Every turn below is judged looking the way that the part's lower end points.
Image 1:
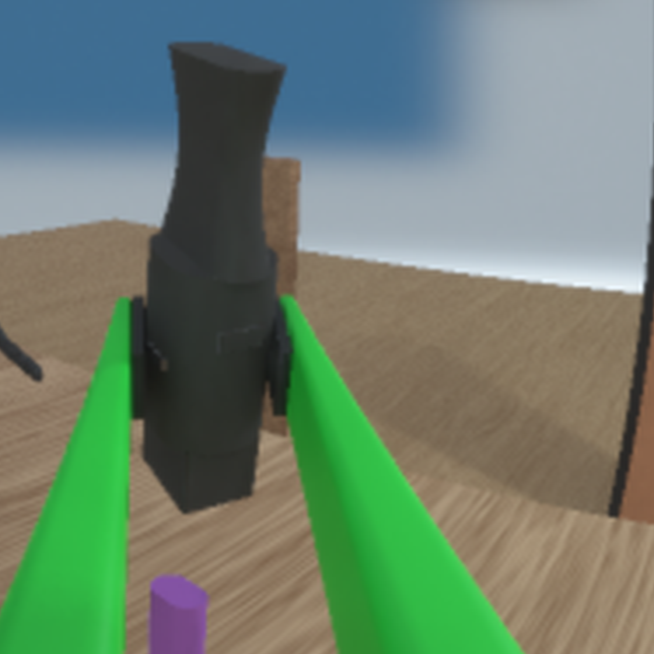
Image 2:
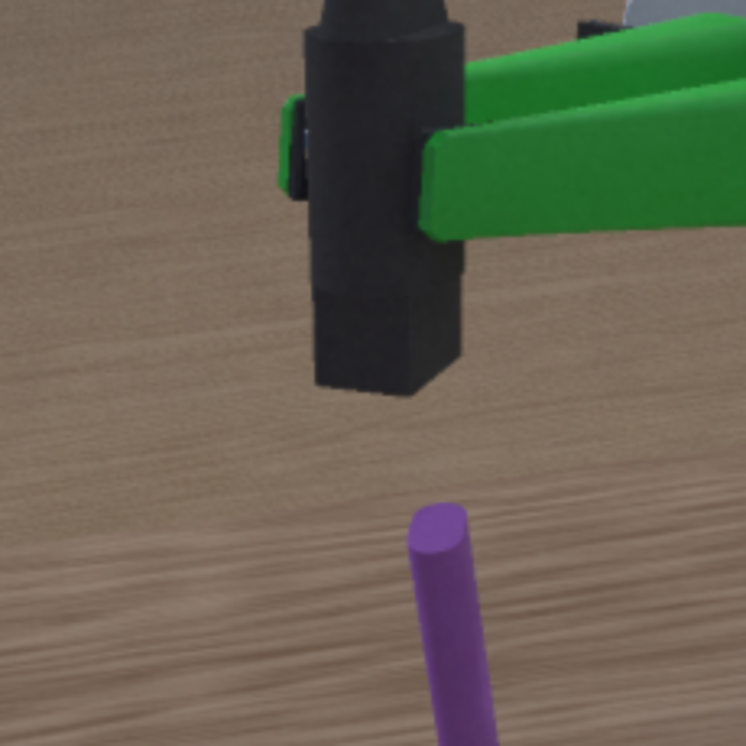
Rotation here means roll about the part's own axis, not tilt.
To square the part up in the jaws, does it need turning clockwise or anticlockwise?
clockwise

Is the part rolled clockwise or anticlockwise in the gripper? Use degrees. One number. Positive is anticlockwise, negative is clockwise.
23

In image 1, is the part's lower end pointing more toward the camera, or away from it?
away
